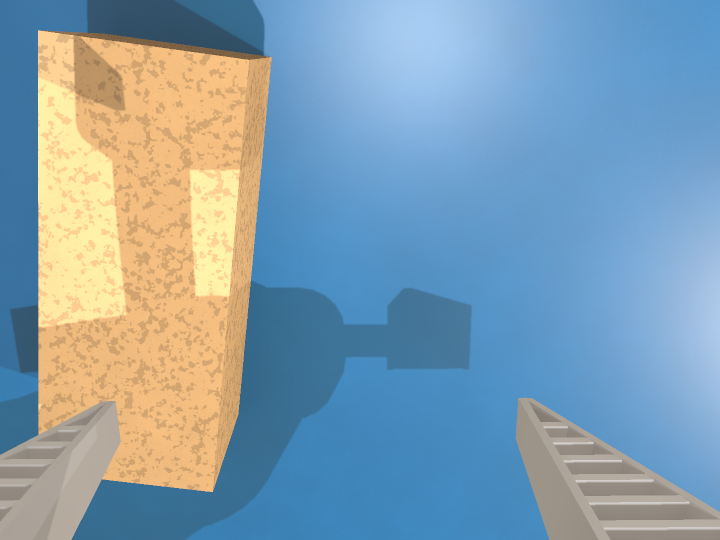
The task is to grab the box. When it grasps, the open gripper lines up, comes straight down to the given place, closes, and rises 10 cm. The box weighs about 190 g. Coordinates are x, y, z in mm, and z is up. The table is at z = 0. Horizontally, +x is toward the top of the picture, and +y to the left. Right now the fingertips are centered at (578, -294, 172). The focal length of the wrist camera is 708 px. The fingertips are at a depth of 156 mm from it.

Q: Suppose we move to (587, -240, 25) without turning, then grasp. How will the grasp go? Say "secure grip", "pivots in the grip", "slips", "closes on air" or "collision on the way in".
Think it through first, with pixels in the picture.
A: Open fingertips: (101, 221) and (313, 220)
Their height above the table: 25 mm
Way in: a finger hits the box at (65, 260).
Answer: collision on the way in

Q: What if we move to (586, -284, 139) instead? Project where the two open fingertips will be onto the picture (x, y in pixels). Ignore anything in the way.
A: (119, 329) and (454, 326)

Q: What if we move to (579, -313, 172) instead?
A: (202, 414) and (602, 411)

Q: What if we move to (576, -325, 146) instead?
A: (275, 376) and (618, 373)

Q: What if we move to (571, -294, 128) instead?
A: (171, 363) and (482, 361)
